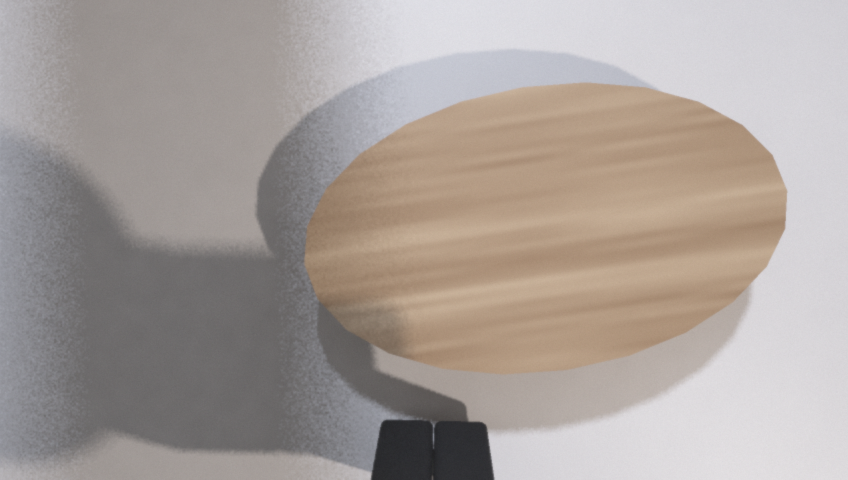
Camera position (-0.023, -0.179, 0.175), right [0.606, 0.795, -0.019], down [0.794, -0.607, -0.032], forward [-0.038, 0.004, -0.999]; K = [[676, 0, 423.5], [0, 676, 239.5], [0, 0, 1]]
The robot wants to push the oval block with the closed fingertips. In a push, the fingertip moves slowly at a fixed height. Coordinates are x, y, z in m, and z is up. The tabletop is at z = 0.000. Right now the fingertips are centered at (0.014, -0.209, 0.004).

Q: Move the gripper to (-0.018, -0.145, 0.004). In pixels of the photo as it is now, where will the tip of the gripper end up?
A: (557, 195)

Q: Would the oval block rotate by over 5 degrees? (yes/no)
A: no
